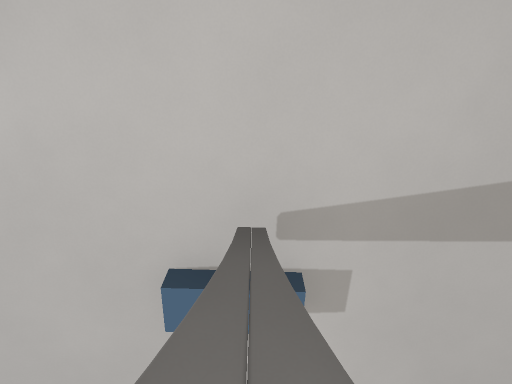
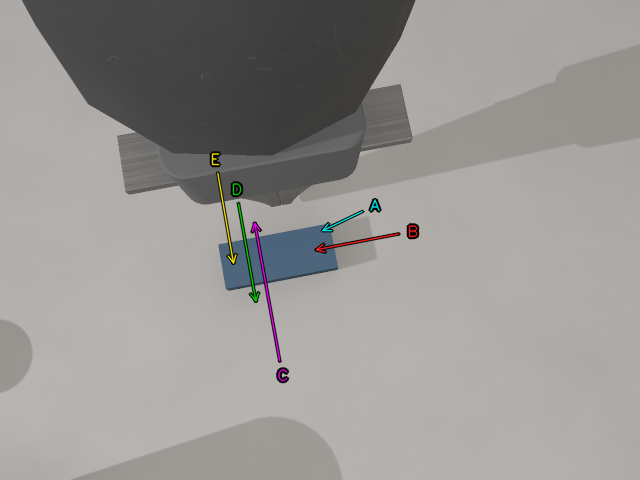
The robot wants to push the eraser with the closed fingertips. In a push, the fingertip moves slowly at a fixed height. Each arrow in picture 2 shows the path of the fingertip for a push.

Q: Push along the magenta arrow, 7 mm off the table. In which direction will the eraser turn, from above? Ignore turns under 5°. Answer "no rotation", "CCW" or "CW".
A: CW

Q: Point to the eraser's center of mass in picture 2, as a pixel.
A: (278, 257)
